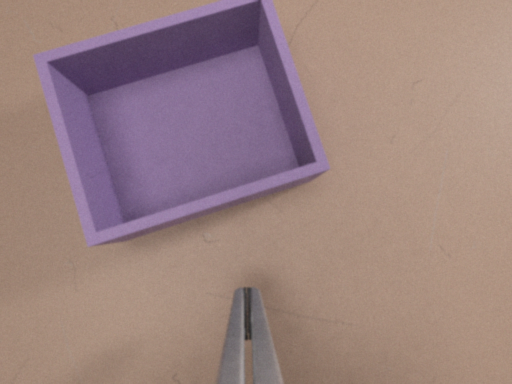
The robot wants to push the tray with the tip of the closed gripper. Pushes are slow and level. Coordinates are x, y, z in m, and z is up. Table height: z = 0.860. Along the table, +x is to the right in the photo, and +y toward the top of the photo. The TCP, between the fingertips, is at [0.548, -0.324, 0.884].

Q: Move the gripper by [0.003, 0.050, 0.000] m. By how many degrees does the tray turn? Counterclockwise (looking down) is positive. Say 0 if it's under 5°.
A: 11

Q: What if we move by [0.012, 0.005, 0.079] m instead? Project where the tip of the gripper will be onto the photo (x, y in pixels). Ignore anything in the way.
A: [319, 343]

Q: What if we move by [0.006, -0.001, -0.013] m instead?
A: [261, 287]

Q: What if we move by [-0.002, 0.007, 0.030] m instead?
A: [241, 283]

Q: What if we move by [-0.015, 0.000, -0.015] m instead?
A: [211, 284]

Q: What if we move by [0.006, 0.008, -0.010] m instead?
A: [261, 266]
